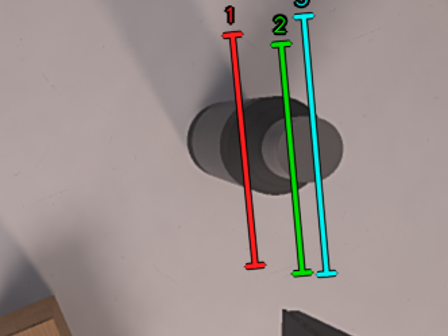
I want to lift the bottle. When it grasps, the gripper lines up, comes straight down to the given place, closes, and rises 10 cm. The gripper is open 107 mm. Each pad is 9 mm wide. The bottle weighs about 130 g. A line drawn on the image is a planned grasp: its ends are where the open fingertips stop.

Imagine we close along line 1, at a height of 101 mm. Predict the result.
The fingers miss it, and close on air.
